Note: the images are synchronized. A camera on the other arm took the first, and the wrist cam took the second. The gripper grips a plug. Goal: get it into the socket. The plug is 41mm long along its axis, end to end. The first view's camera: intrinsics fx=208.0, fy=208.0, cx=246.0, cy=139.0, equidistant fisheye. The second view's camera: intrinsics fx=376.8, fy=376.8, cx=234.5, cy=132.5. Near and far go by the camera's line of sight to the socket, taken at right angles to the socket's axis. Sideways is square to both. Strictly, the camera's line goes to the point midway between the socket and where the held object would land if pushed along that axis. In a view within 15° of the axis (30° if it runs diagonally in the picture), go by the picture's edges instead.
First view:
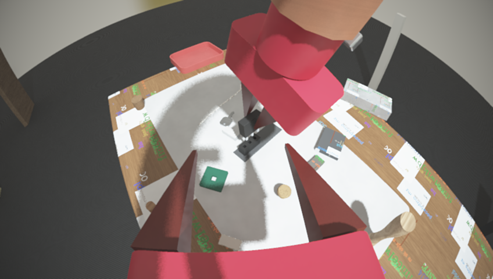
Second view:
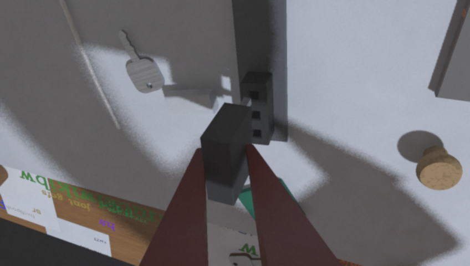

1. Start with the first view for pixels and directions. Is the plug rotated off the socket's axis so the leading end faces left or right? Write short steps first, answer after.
Leading end at [252, 135]
30 mm back along its center line: [250, 122]
If it were straight, that would be at [252, 122]
The difference has a component of 1.7 px left
At about 0.67 px/mm, that's 1.7 / 0.67 = 2.5 mm
Its back end leans asin(2.5 / 30) = 5° that way, so its leading end points right
Answer: Right
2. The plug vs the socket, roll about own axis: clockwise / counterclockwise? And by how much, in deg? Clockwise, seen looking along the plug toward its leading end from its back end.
4° clockwise
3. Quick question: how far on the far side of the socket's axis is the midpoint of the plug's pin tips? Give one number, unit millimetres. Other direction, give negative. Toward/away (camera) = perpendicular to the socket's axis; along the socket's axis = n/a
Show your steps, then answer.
The first view: leading end at [252, 135], socket at [249, 141]
The second view: leading end at [248, 120], socket at [254, 115]
Let g be the gap along the axis, d the offset away from the first view's camera, and s the offset to the right in the first view
s ≈ 3.3 mm
In the first view it looks 10.6 mm out along the axis: 0.61 g + 0.79 d - 0.01 s = 10.6
In the second view it looks 3.7 mm out along the axis: 0.57 g - 0.32 d - 0.76 s = 3.7
Solving: g = 12.9 mm, d = 3.5 mm
Answer: 3.5
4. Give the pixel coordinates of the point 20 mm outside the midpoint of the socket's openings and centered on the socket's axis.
[249, 133]
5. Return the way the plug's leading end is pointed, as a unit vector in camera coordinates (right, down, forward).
[0.08, 0.62, 0.78]
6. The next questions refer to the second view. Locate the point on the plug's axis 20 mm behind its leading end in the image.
[234, 144]
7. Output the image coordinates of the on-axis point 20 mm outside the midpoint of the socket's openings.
[245, 135]
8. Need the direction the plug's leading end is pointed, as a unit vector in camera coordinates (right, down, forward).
[0.35, -0.59, 0.73]
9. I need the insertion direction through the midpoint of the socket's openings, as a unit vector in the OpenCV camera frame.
[0.29, -0.55, 0.78]
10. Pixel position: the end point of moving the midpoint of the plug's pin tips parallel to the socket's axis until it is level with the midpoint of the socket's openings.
[254, 107]
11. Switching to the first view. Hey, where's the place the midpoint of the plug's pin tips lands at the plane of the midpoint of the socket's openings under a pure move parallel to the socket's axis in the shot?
[251, 140]
